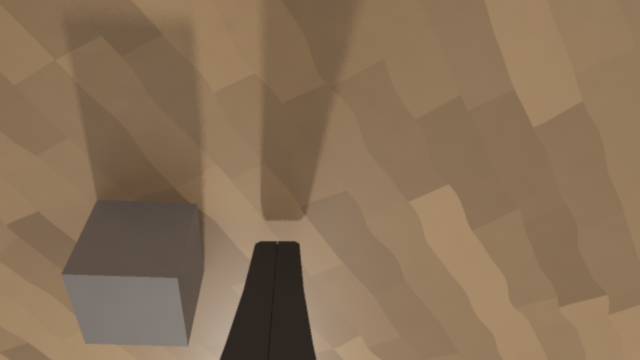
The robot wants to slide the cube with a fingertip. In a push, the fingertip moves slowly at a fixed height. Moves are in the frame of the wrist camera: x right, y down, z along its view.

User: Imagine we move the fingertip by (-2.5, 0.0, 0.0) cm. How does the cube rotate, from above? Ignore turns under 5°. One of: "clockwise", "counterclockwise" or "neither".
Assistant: neither
